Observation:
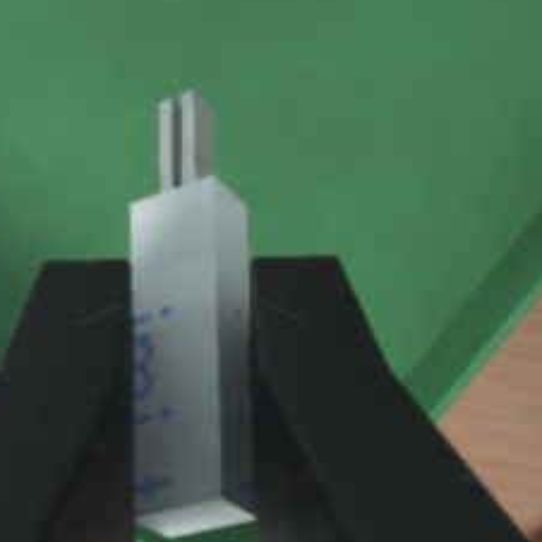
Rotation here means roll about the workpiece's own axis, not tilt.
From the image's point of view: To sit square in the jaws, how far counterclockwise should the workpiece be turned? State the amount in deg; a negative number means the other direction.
-31
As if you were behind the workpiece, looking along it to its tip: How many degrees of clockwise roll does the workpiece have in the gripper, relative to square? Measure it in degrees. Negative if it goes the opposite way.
-31
